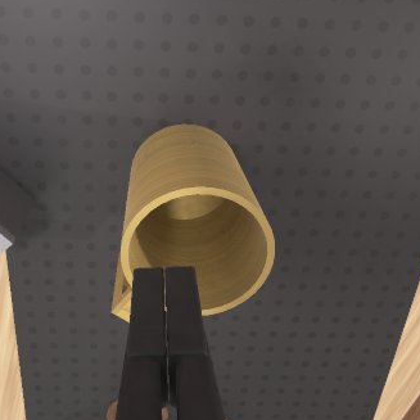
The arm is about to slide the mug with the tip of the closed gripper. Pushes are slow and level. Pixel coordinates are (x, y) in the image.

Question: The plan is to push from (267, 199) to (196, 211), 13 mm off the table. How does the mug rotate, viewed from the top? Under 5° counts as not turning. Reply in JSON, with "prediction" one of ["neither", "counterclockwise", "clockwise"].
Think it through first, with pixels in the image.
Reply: In the image, it goes mostly left.
The center of mass is at (182, 210). Projected to the push's height, it's at (179, 190).
The push's line passes below the center of mass.
Pushing left, below the center of mass, turns it clockwise.
Answer: {"prediction": "clockwise"}
